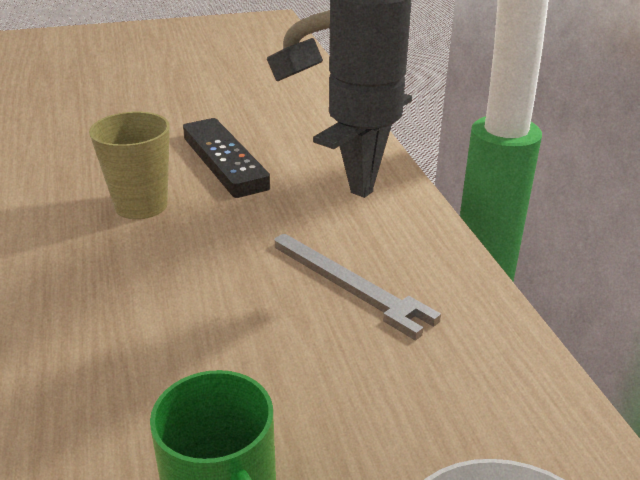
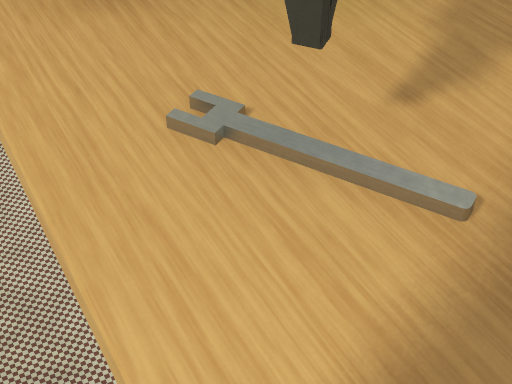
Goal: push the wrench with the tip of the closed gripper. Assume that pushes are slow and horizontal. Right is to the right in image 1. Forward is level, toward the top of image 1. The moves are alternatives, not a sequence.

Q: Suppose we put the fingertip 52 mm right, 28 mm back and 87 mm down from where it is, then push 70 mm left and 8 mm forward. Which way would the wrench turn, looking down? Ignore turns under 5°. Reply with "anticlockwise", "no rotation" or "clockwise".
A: no rotation

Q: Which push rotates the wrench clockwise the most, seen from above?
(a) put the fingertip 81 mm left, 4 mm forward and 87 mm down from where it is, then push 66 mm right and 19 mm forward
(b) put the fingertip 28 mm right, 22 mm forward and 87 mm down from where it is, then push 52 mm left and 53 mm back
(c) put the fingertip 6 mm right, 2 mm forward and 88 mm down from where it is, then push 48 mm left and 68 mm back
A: (a)
